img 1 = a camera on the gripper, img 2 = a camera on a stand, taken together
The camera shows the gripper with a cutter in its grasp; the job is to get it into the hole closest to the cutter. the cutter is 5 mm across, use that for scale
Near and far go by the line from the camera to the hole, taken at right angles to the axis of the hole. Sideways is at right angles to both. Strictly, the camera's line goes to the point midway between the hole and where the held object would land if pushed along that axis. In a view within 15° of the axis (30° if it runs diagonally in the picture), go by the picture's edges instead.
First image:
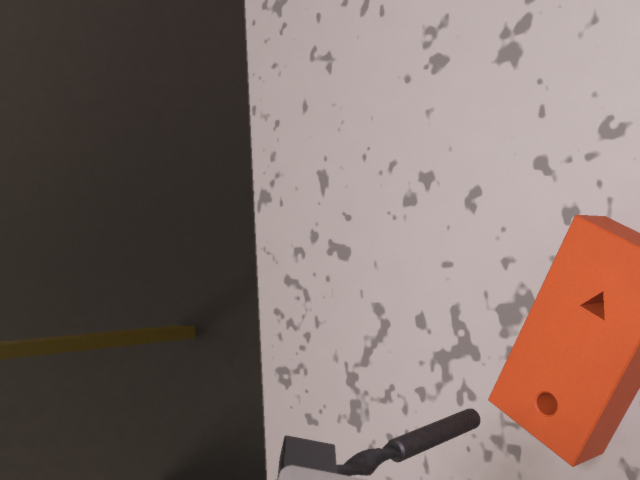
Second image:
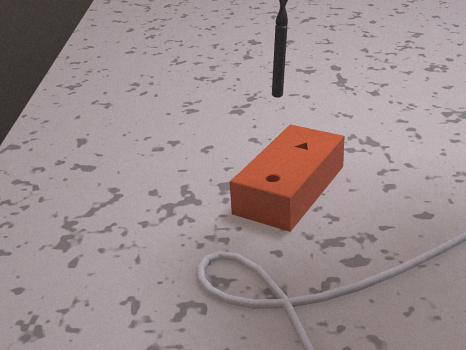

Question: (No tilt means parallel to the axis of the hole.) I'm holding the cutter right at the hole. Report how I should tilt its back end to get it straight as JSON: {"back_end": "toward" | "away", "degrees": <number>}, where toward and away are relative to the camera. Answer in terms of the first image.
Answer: {"back_end": "away", "degrees": 2.8}
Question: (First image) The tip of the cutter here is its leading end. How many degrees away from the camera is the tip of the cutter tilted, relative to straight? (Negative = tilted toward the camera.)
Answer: 2.8°
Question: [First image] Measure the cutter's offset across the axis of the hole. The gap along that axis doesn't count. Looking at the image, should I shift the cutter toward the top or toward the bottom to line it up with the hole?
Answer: Shift it toward the bottom of the image.
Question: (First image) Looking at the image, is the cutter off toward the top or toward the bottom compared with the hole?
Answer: It's off toward the top of the image.
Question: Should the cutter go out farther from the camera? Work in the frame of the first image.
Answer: Yes
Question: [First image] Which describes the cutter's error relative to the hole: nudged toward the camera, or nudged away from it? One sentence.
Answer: It's nudged toward the camera.
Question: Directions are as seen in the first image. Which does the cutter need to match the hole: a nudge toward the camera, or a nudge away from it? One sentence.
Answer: It needs a nudge away from the camera.
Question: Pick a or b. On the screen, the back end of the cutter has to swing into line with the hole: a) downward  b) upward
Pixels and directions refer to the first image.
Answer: b
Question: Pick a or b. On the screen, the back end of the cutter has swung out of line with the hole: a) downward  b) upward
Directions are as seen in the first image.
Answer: a
